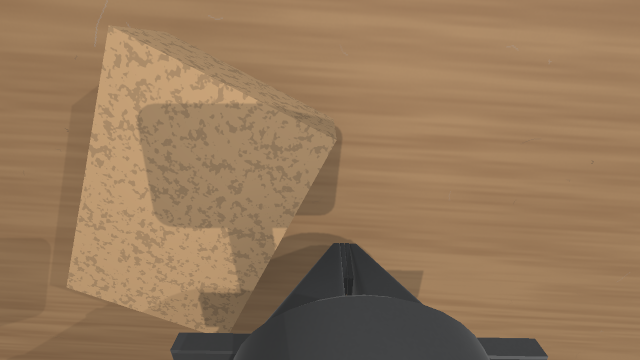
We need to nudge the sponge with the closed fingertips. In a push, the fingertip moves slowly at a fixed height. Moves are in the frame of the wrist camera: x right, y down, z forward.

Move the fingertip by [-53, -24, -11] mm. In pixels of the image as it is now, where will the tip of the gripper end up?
[217, 198]

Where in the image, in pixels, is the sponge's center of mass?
[199, 203]

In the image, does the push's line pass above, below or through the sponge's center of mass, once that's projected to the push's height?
Through it

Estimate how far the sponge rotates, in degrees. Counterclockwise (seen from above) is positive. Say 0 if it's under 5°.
0

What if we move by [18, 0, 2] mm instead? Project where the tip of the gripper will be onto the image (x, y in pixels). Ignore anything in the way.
[383, 250]
